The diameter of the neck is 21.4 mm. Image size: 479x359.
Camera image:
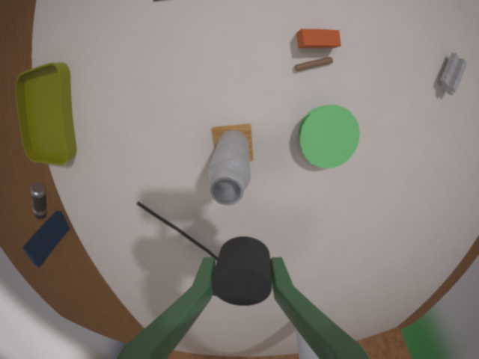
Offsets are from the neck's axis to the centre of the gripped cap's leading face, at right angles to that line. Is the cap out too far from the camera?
Yes
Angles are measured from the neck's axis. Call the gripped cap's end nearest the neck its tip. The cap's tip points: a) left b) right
b
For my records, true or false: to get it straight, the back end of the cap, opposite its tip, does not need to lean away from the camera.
False
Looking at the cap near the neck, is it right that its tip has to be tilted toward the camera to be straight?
Yes
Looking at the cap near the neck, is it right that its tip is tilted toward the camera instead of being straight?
No
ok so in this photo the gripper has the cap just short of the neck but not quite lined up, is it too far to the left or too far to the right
too far to the right
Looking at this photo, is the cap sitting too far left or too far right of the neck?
It's sitting too far right.
